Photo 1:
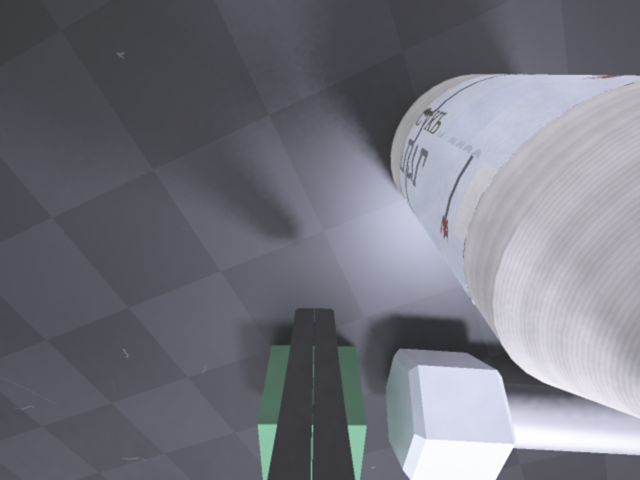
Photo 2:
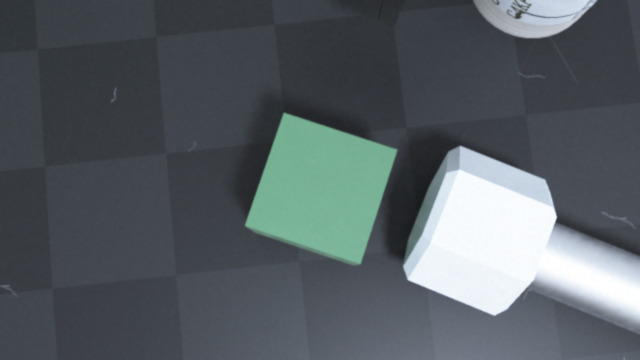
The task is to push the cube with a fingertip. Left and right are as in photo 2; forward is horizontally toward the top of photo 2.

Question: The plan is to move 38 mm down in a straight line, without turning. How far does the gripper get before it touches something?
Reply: About 32 mm
